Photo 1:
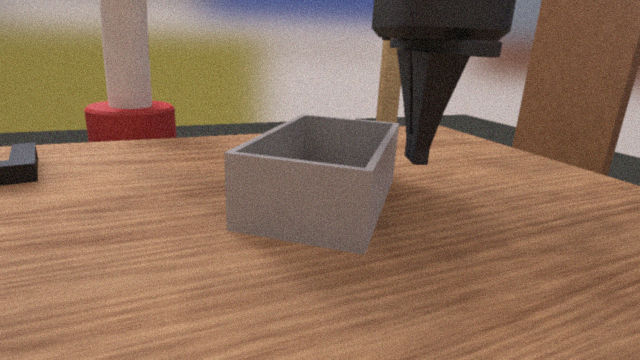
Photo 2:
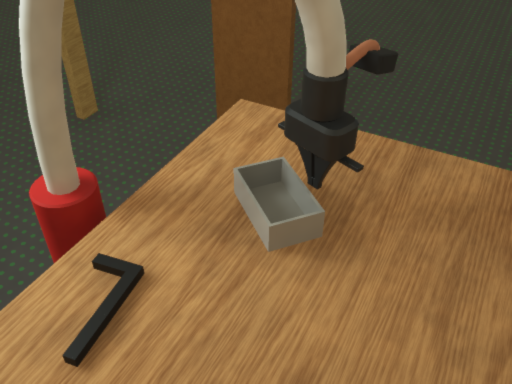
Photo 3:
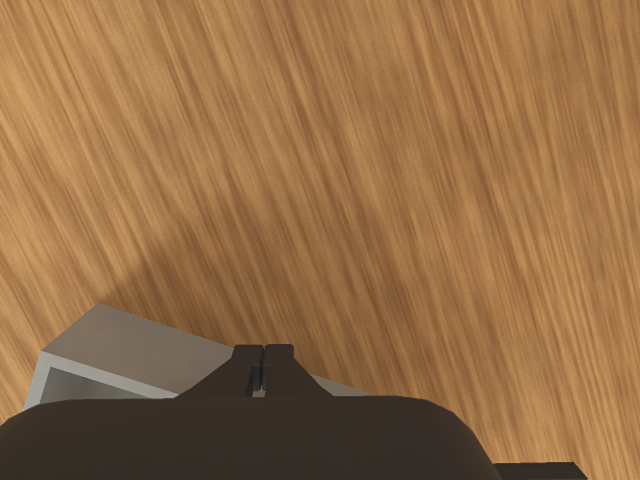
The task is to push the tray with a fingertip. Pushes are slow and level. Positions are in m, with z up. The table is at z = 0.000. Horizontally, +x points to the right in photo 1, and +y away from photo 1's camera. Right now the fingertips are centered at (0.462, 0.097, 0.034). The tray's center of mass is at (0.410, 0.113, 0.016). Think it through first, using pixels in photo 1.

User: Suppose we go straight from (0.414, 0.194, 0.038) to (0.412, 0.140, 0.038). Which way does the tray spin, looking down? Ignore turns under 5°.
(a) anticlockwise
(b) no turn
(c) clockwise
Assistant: Center of mass: (326, 176)
Path: (331, 118) to (330, 133)
Looking along the push, its line passes 0.001 m left of the center of mass.
That leaves almost no lever to turn it.
Answer: b
